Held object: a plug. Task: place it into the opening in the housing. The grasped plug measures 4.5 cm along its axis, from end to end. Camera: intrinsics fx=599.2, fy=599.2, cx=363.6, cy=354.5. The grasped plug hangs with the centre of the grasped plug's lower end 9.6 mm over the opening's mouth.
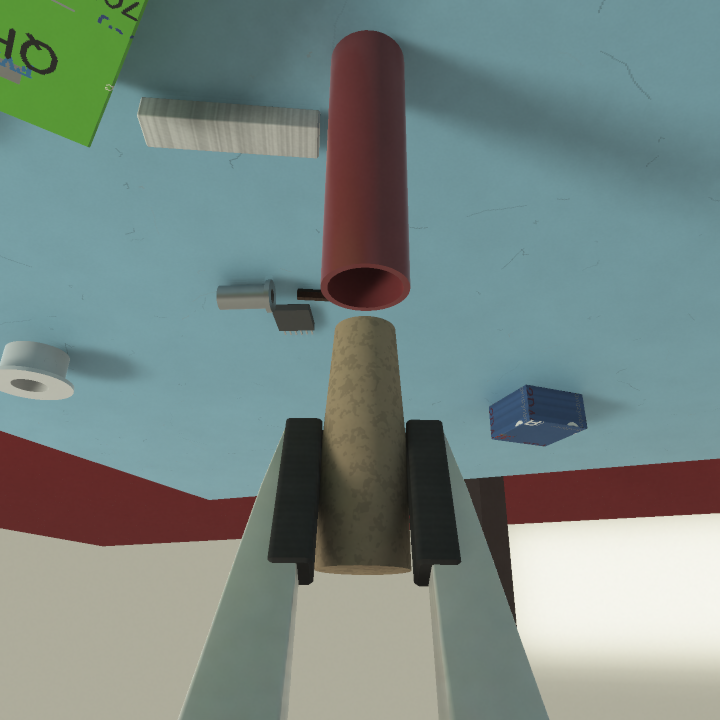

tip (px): (365, 330)
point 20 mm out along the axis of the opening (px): (364, 379)
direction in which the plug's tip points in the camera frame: [0.01, -0.90, 0.43]
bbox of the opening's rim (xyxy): [327, 267, 403, 307]
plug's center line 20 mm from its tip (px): (364, 427)
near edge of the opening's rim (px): (365, 267)
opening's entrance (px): (365, 288)
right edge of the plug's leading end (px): (395, 330)
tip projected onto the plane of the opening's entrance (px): (365, 288)
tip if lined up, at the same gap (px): (365, 330)
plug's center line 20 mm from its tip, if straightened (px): (364, 427)
